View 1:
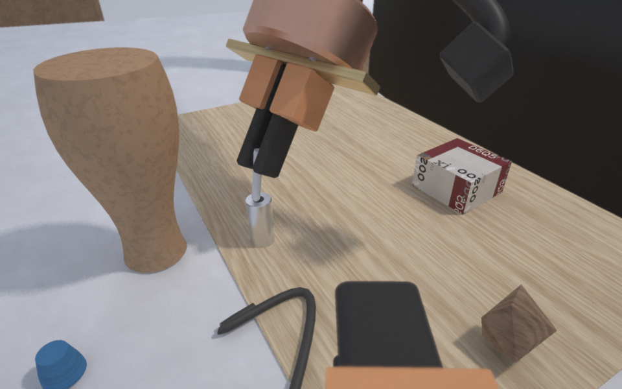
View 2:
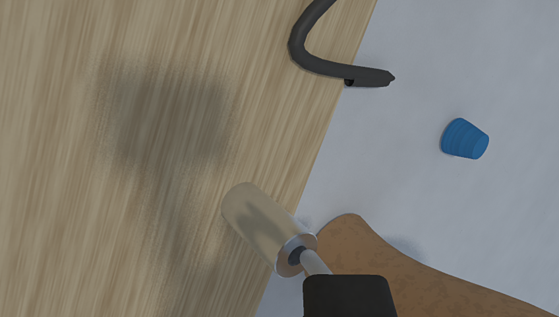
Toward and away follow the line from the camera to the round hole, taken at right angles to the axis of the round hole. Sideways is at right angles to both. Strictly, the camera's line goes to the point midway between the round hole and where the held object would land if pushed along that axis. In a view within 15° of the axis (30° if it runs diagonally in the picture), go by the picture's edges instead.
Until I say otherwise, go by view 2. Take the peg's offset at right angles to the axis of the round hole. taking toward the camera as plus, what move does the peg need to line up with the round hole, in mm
+1.5 mm
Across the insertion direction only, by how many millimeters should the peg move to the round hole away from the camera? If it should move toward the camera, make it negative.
-1.5 mm
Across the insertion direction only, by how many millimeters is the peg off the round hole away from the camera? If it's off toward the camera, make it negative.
+1.5 mm
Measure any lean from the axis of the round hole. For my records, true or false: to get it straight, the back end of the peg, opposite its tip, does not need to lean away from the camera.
False
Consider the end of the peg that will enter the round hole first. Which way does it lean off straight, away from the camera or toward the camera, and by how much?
Away from the camera, 7°
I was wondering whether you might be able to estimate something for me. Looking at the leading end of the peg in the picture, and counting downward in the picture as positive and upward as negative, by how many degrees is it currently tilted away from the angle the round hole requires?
-7°
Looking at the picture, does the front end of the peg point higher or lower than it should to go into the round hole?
higher
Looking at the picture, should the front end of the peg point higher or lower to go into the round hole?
lower
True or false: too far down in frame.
False
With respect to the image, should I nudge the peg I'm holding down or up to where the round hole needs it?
down
